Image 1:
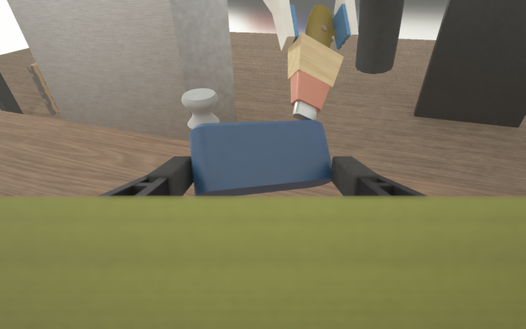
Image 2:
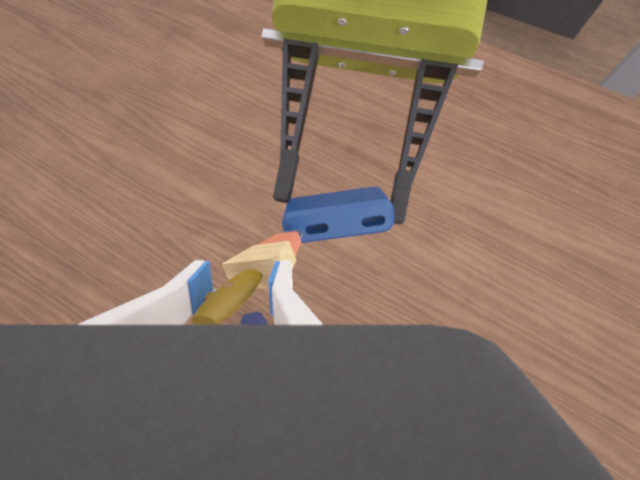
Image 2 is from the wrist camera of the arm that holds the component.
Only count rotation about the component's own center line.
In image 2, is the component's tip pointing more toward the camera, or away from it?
Away

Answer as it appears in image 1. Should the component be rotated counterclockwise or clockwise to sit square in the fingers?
Counterclockwise
